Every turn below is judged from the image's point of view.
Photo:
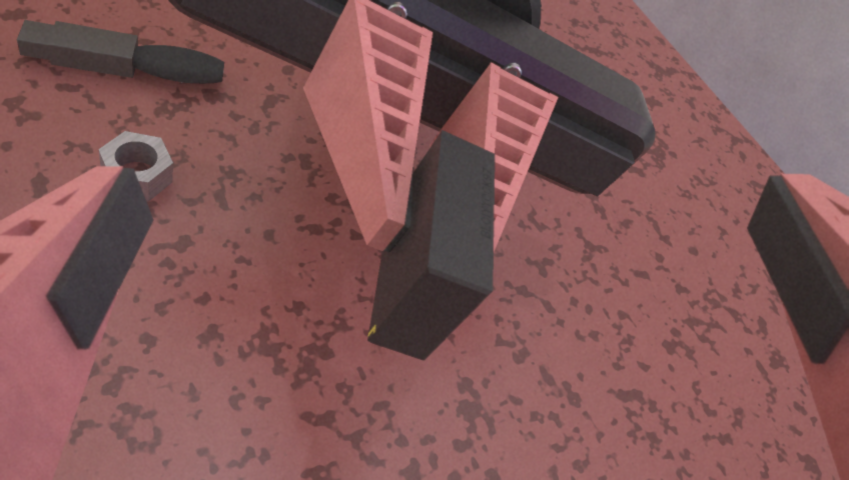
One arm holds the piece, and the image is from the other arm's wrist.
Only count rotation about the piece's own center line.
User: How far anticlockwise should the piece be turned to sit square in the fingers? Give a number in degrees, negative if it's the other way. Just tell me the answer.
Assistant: -3
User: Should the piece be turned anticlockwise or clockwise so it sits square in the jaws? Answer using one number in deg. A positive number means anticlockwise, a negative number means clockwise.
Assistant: -3
